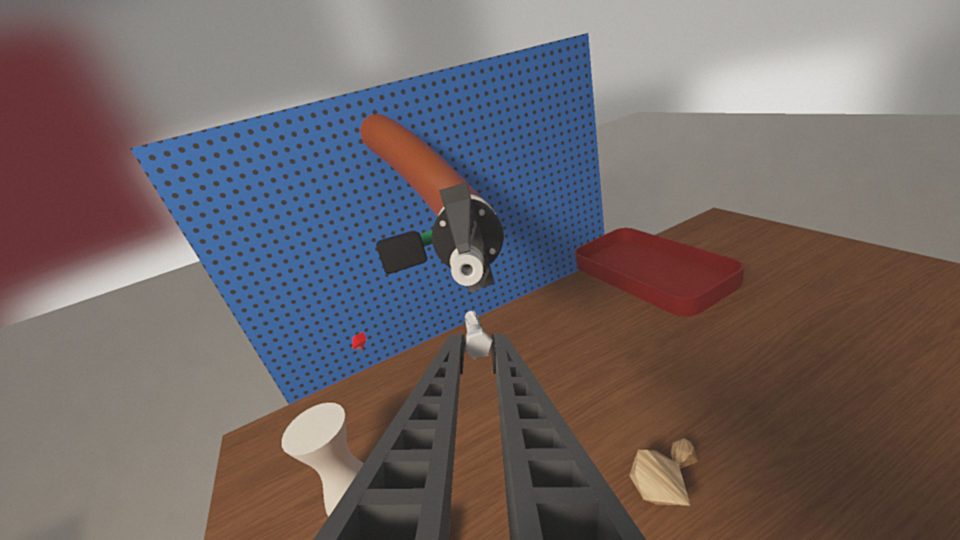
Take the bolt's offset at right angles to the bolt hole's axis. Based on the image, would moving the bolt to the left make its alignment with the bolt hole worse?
No

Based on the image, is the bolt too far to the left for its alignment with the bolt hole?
No

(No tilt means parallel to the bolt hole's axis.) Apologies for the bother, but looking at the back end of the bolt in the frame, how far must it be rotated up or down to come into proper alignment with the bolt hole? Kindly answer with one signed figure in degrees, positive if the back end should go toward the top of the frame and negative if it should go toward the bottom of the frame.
-1.7°

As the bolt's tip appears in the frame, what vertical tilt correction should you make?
Tip tilted up

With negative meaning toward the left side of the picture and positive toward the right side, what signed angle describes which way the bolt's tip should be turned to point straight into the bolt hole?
+3.4°

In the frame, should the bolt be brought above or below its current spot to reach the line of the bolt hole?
Above

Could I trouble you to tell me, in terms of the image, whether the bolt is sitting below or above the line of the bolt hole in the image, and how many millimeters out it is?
Below, 12.7 mm
